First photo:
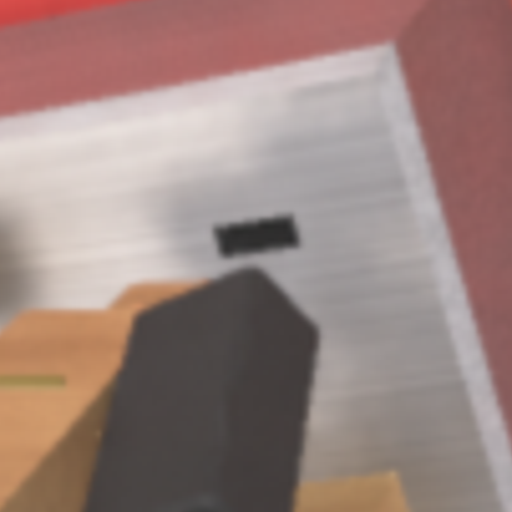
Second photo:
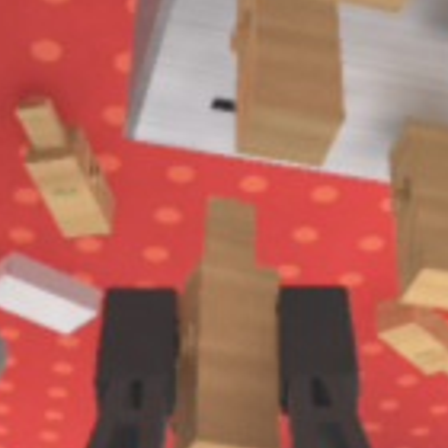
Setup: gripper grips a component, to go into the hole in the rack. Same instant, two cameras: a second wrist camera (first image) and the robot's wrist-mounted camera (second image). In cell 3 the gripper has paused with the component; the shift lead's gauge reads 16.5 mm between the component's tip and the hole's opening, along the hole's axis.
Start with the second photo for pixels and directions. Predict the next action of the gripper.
Turn the component 5.7° counterclockwise, as seen from its rear end. Shift the component 0.1 cm right and 0.2 cm closer to the camera. Then push it straight in.
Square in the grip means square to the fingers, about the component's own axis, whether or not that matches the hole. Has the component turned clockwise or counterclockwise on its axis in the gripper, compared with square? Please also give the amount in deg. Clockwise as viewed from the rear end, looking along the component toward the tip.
clockwise, 20.0°
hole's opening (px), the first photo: (256, 236)
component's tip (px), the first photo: (177, 295)
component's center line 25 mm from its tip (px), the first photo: (35, 460)
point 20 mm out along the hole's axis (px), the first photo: (169, 344)
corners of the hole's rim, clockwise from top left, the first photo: (211, 226), (292, 213), (302, 246), (221, 259)
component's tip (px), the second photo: (229, 203)
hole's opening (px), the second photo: (234, 107)
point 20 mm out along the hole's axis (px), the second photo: (233, 214)
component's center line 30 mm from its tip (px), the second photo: (226, 389)
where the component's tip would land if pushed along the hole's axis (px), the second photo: (231, 116)
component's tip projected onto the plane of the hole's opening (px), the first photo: (248, 211)
